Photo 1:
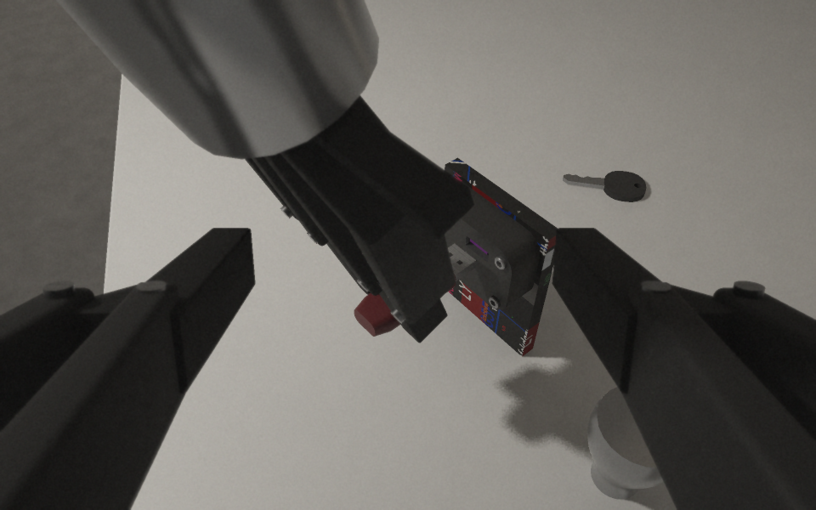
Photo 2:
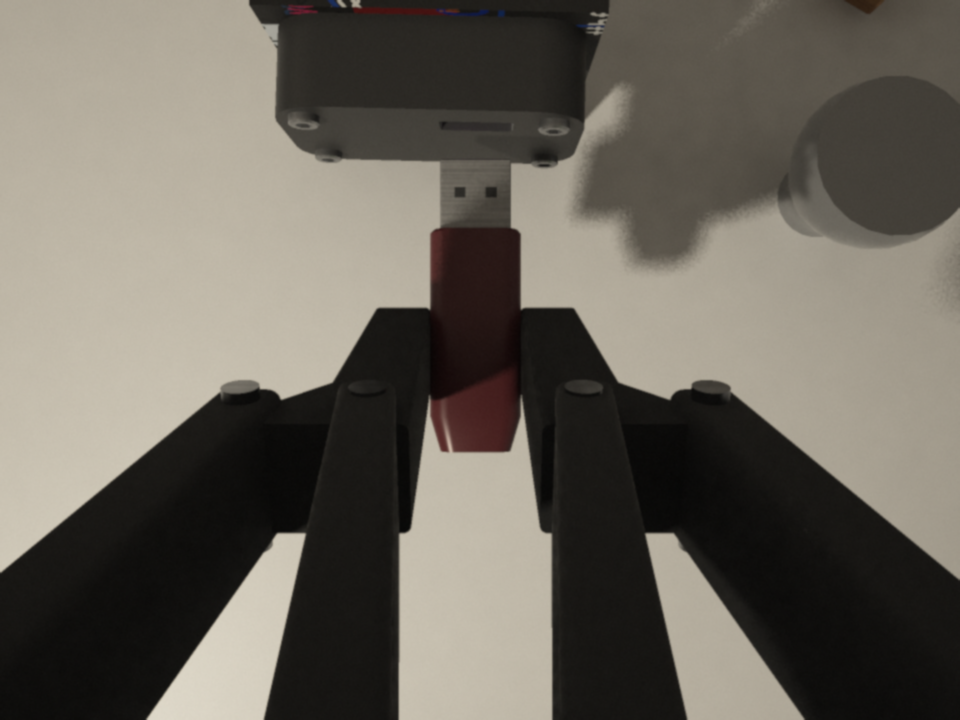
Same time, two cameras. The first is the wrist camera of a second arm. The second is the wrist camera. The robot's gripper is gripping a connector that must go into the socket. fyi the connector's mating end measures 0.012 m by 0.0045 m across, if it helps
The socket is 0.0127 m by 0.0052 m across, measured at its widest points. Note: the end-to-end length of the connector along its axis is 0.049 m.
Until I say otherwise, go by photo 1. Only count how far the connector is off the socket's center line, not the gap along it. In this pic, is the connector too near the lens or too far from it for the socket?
Too near

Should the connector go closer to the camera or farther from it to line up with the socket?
Farther
